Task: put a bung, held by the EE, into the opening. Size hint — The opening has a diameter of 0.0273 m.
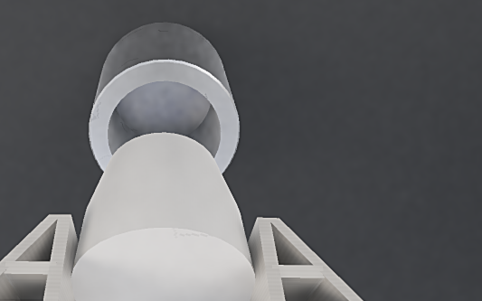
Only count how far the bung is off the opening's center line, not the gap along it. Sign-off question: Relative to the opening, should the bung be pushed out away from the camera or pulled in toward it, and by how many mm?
Out away from the camera, 6 mm
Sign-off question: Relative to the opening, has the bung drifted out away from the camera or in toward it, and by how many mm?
In toward the camera, 6 mm
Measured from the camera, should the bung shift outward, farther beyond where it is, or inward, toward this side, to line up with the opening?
Outward
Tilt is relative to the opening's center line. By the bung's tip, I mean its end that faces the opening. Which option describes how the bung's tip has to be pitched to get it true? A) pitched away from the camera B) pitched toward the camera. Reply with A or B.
A
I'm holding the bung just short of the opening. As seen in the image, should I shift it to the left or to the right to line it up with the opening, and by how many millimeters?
To the right, 1 mm
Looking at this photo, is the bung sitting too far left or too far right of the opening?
It's sitting too far left.
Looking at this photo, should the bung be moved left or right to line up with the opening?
It should be moved right.
